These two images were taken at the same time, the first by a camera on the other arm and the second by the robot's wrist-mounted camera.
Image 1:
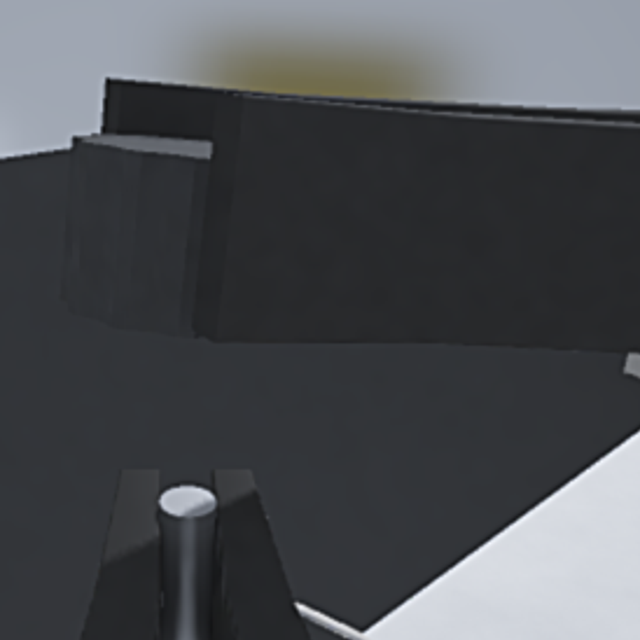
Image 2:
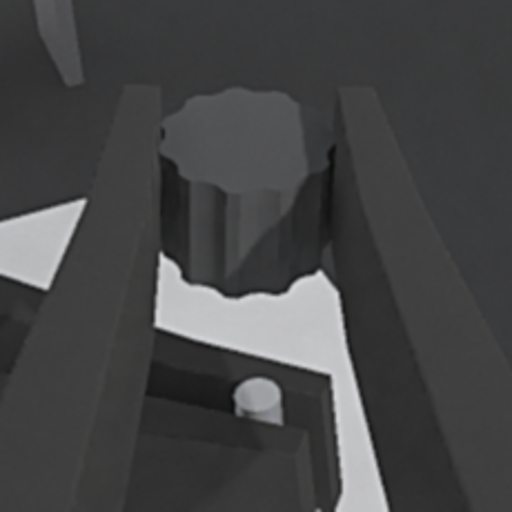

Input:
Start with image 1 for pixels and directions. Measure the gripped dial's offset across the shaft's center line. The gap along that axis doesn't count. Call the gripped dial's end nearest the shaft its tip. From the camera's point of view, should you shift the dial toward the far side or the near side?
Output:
The far side
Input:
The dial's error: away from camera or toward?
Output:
Toward the camera.
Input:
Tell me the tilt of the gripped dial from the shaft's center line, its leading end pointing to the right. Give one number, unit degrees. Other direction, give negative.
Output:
-5
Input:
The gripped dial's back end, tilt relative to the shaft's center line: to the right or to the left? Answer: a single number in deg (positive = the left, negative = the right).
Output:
-5
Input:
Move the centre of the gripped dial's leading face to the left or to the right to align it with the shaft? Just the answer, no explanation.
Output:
Right
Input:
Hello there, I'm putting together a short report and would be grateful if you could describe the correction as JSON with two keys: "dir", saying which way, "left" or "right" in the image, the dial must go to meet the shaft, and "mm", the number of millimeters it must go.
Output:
{"dir": "right", "mm": 2.1}
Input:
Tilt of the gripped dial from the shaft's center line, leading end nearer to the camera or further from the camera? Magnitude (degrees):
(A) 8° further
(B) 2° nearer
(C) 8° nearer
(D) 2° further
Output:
C
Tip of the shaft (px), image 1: (188, 501)
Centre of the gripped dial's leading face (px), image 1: (170, 308)
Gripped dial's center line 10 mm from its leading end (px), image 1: (180, 207)
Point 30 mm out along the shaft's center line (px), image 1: (192, 233)
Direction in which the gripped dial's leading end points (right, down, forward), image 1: [-0.10, 0.96, 0.26]
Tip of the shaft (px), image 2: (257, 394)
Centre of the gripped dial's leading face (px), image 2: (244, 237)
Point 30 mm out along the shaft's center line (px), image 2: (241, 197)
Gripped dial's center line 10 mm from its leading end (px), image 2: (245, 174)
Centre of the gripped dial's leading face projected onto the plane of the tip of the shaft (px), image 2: (256, 382)
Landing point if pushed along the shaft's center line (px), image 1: (168, 506)
